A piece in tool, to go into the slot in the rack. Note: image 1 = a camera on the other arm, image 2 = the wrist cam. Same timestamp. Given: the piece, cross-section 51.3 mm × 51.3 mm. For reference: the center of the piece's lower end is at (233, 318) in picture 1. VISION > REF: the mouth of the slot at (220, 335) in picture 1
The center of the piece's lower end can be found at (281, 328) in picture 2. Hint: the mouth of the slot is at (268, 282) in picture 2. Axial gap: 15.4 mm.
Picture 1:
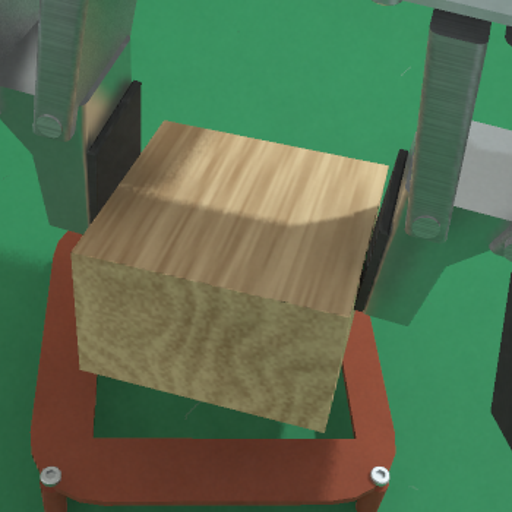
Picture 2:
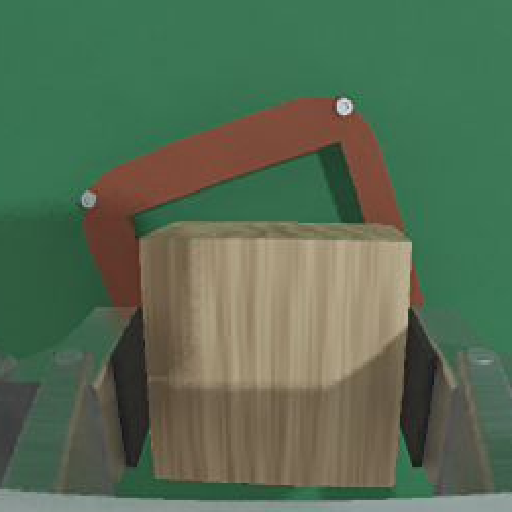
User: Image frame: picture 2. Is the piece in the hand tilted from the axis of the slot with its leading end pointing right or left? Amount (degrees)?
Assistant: Right, 3°

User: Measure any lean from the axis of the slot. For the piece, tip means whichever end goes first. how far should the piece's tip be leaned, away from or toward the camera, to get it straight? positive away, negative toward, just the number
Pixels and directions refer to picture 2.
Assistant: -6°

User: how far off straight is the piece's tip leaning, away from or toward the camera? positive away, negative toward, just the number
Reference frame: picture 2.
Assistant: +6°

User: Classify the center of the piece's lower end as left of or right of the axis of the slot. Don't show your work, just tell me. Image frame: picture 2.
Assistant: Right

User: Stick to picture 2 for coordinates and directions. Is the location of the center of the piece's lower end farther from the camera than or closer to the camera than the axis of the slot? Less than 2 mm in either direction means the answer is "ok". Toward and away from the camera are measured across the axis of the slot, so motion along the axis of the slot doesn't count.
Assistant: Farther

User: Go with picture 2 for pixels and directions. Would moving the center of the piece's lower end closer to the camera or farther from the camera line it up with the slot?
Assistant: Closer

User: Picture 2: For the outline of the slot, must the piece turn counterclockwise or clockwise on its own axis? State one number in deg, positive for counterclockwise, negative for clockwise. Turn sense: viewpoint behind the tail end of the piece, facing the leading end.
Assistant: 19
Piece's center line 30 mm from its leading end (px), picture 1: (243, 208)
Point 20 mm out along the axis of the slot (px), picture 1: (227, 279)
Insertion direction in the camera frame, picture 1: [-0.08, 0.67, 0.74]
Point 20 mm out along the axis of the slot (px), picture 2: (265, 308)
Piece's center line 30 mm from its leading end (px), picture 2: (273, 369)
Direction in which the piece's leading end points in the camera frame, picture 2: [0.07, -0.26, 0.96]
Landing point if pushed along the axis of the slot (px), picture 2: (282, 306)
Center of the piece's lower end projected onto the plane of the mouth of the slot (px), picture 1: (227, 361)

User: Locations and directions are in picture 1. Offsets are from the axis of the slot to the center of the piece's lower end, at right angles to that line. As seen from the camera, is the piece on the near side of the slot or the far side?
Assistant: near

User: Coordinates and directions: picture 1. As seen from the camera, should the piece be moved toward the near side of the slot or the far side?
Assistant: far
